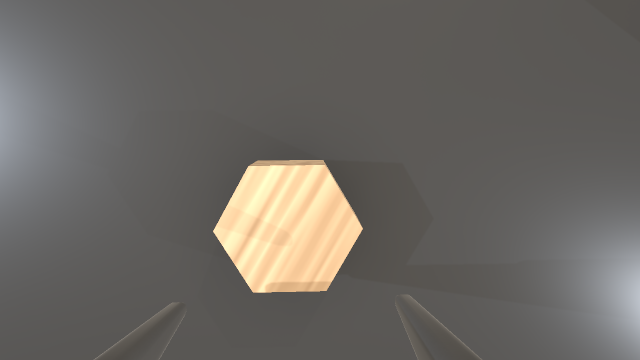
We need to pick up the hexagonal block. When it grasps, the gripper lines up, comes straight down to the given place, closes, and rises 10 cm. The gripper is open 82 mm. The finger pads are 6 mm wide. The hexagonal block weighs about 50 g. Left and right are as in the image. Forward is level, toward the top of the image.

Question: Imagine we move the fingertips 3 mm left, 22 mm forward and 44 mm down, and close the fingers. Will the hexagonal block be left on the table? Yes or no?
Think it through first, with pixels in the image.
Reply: Open fingertips: (207, 225) and (372, 220)
Their height above the table: 8 mm
Way in: clear.
The fingers overlap it by 21 mm from their tips.
Width at the pads: 66 mm
Once gripped, the pads press on it about 5° from head-on.
Weight: about 50 g
Center of mass: (290, 222), 2 mm horizontally from the middle of where it's gripped
The pads can hold that.
Answer: No
